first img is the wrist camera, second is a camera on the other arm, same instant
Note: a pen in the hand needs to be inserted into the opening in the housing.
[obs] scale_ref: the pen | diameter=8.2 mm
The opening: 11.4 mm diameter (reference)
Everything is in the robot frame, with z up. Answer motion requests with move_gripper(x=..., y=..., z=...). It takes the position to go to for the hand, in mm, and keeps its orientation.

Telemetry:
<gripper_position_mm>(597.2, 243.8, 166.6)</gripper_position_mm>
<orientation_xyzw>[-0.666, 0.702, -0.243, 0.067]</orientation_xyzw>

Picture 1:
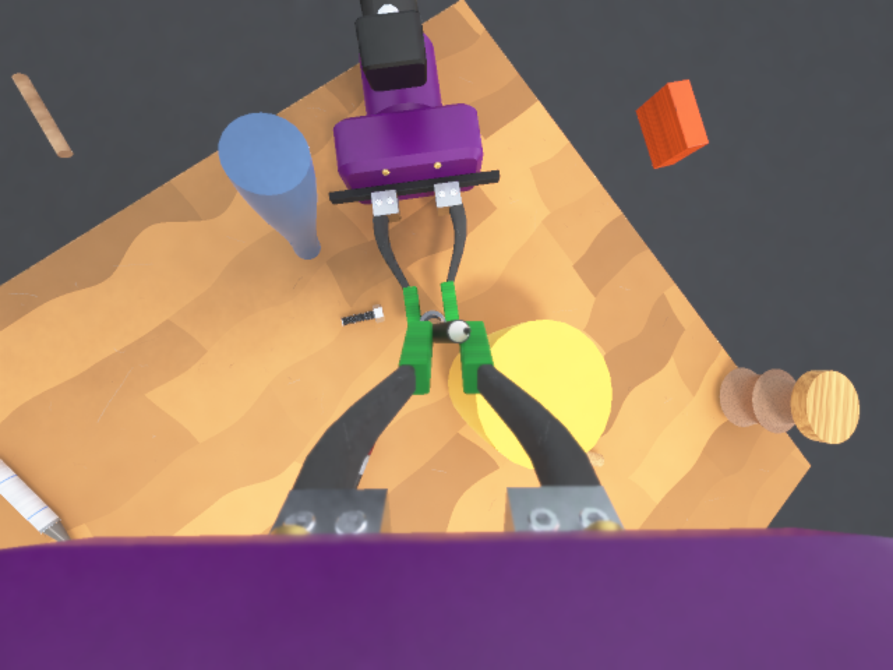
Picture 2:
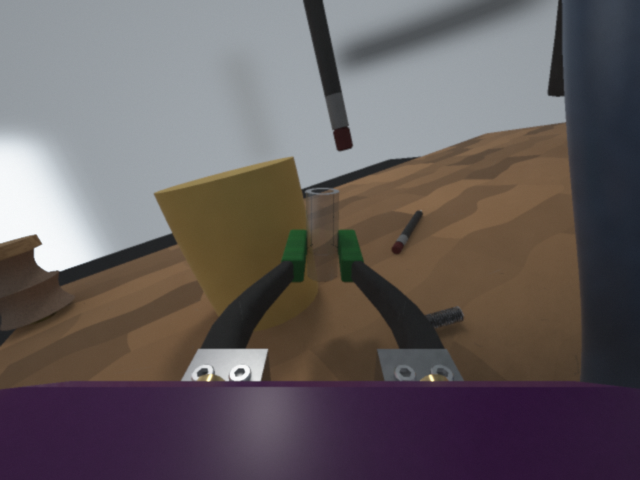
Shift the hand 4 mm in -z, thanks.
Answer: move_gripper(x=597.2, y=243.8, z=162.6)
